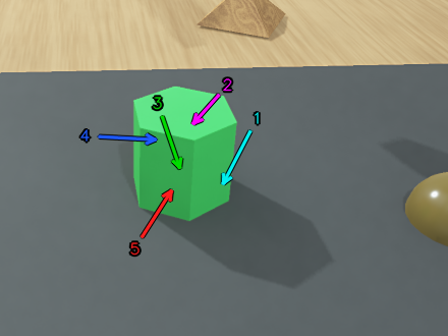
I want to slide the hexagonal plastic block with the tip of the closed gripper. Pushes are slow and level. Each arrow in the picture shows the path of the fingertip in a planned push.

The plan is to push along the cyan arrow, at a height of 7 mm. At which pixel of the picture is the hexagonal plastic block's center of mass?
(181, 151)

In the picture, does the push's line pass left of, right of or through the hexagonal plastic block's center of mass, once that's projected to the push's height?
Right of it

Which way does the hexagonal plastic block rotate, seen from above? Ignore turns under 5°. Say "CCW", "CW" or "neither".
CW
